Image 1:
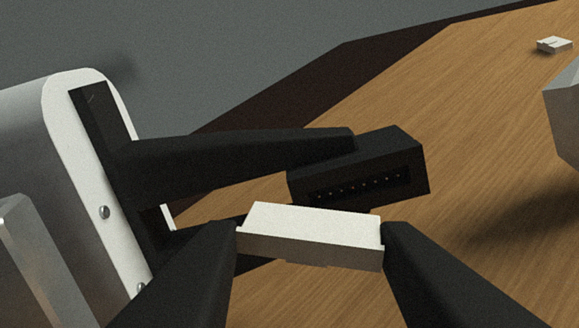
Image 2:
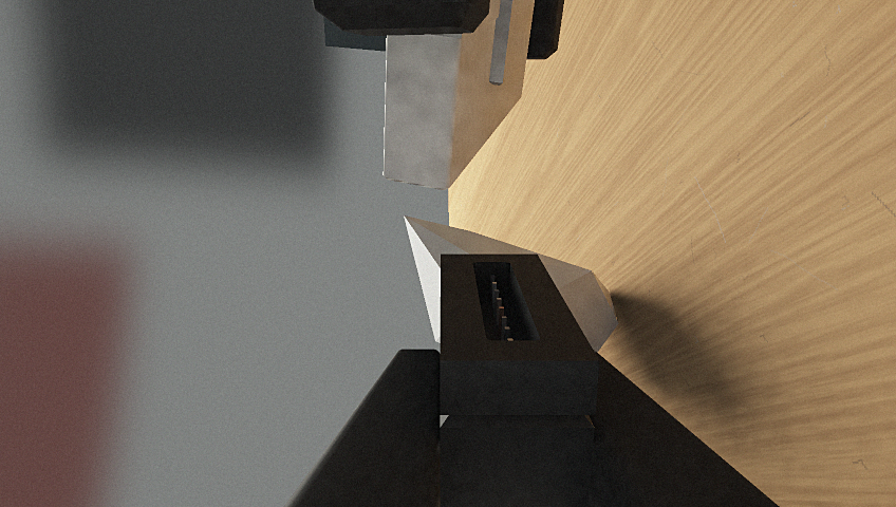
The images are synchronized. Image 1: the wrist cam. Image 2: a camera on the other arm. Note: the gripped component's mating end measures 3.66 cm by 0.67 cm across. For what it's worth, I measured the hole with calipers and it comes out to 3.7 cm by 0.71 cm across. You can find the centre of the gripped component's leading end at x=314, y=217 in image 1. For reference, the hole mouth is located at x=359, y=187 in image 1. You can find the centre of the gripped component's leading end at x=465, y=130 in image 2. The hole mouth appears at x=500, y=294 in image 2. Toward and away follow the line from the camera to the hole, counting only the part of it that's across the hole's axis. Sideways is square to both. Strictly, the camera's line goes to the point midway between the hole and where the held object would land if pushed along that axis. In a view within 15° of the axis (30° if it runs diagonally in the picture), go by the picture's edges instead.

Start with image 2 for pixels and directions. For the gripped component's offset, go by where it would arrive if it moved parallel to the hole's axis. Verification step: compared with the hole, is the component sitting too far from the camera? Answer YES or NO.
NO

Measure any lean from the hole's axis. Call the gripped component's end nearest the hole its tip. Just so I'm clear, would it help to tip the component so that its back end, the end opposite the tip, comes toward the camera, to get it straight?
No

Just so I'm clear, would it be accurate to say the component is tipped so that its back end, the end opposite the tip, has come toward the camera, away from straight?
Yes

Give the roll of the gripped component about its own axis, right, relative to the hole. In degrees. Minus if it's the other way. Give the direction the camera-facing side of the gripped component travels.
-17

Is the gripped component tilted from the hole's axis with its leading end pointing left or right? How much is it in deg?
Left, 5°

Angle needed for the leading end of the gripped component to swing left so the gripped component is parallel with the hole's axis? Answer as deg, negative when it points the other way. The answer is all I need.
-5

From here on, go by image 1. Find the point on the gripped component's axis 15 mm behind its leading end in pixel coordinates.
x=307, y=249

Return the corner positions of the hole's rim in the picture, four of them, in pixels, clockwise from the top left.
x=307, y=192, x=408, y=165, x=411, y=183, x=312, y=209

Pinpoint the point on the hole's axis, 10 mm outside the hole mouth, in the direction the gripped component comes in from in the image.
x=365, y=198

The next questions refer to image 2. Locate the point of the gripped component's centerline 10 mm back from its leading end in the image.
x=473, y=43

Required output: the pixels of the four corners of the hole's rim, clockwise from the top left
x=472, y=262, x=509, y=262, x=541, y=340, x=486, y=340

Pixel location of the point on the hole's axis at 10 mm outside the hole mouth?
x=502, y=233

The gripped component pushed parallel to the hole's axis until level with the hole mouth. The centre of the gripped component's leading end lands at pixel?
x=463, y=337

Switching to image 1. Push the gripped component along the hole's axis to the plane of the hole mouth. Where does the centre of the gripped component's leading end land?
x=307, y=184
